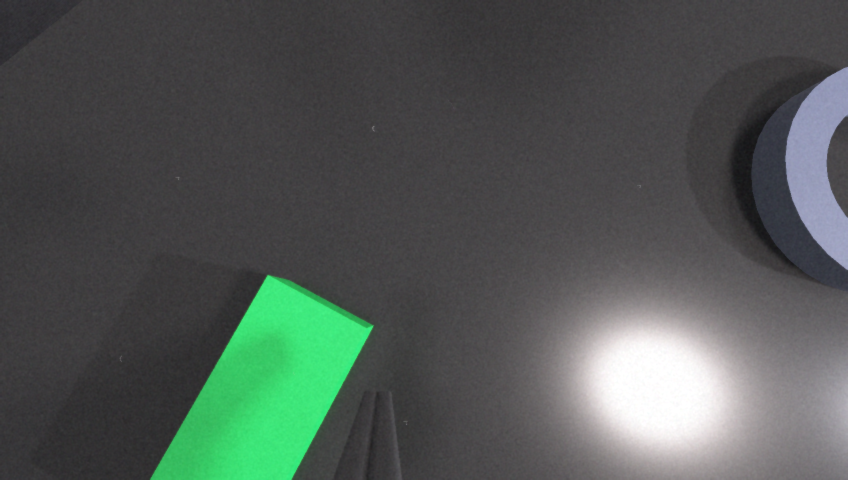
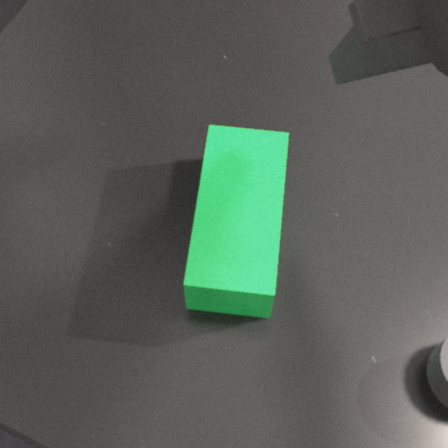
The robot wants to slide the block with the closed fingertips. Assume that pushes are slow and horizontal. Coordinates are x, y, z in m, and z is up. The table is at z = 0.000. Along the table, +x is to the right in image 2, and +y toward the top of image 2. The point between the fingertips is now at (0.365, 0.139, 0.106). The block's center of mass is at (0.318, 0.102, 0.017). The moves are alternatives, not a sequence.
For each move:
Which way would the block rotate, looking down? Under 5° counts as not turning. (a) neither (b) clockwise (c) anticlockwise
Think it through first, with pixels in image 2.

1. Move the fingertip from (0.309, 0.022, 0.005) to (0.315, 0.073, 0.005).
Center of mass: (238, 218)
Path: (222, 356) to (233, 272)
The line of the push goes through the center of mass.
That leaves almost no lever to turn it.
Answer: a

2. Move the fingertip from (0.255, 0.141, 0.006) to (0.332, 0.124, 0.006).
Center of mass: (238, 218)
Path: (138, 174) to (260, 197)
Looking along the push, its line passes 0.024 m left of the center of mass.
Pushing on the left turns it clockwise.
Answer: b

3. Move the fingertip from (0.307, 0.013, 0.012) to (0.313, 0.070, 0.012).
Center of mass: (238, 218)
Path: (218, 370) to (231, 272)
Looking along the push, its line passes 0.001 m left of the center of mass.
That leaves almost no lever to turn it.
Answer: a

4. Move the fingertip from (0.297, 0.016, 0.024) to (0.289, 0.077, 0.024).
Center of mass: (238, 218)
Path: (200, 356) to (187, 251)
Looking along the push, its line passes 0.033 m left of the center of mass.
Pushing on the left turns it clockwise.
Answer: b

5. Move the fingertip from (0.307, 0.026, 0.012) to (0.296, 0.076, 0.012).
Center of mass: (238, 218)
Path: (219, 344) to (200, 262)
Looking along the push, its line passes 0.028 m left of the center of mass.
Pushing on the left turns it clockwise.
Answer: b

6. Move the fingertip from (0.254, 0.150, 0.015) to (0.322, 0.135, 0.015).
Center of mass: (238, 218)
Path: (136, 154) to (243, 175)
Looking along the push, its line passes 0.033 m left of the center of mass.
Pushing on the left turns it clockwise.
Answer: b
